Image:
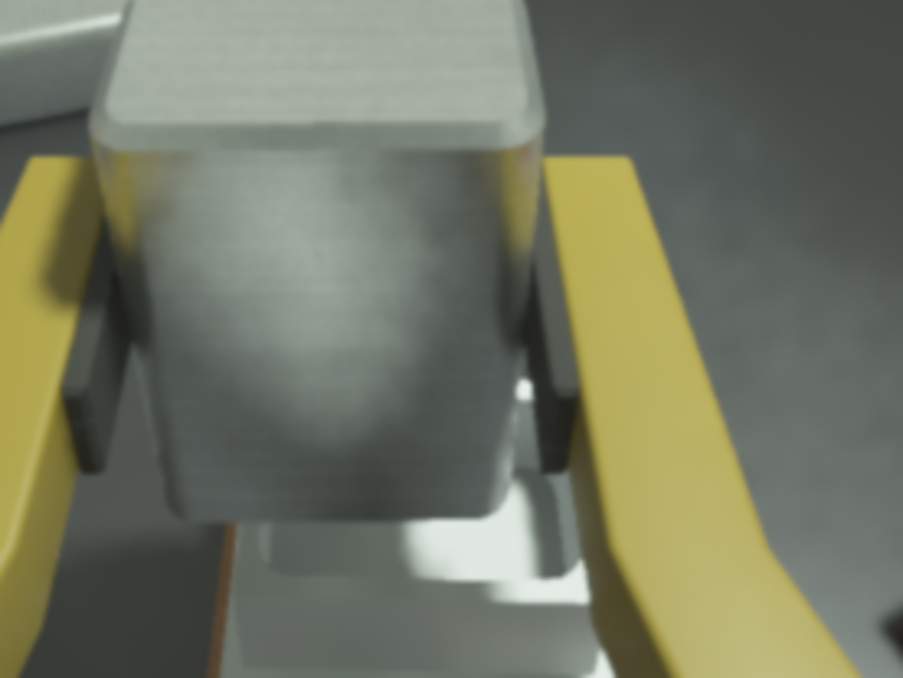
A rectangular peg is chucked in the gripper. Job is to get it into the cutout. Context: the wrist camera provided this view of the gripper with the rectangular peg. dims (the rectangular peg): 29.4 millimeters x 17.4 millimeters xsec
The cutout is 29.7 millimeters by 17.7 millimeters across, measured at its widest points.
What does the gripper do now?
Shift the rectangular peg 7.5 mm right and 1.5 mm away from the camera. Then guide it straight in.

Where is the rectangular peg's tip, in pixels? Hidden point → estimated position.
(338, 431)

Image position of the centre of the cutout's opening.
(419, 480)

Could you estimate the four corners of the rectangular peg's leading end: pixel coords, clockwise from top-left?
(198, 358), (482, 356), (497, 514), (175, 516)

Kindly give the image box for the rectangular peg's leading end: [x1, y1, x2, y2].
[175, 356, 497, 516]

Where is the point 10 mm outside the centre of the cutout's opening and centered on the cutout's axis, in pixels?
(422, 418)

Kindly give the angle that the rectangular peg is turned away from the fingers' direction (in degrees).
90.0°

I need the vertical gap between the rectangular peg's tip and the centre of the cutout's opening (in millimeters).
10.3 mm

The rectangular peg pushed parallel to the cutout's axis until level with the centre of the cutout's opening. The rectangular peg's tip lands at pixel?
(340, 495)

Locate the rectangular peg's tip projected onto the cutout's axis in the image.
(422, 416)
